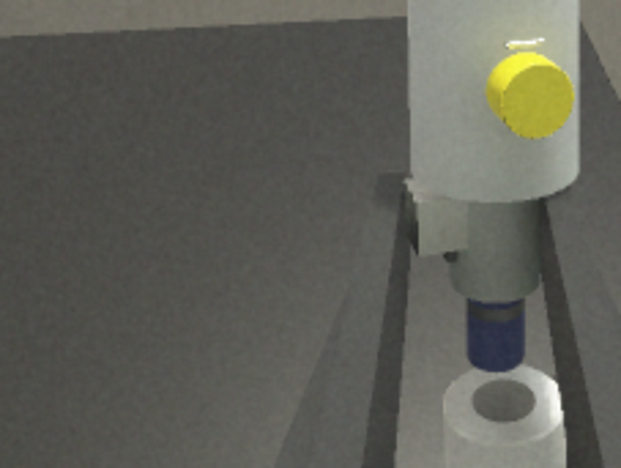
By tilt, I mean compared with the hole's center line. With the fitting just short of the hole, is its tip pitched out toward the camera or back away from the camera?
Out toward the camera
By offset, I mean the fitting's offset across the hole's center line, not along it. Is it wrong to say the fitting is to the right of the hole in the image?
Yes
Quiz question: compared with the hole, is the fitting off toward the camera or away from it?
Away from it
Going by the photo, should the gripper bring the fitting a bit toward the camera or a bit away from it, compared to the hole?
A bit toward the camera, 2.2 mm.
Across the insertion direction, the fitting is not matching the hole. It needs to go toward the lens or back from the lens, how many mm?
Toward the lens, 2.2 mm.
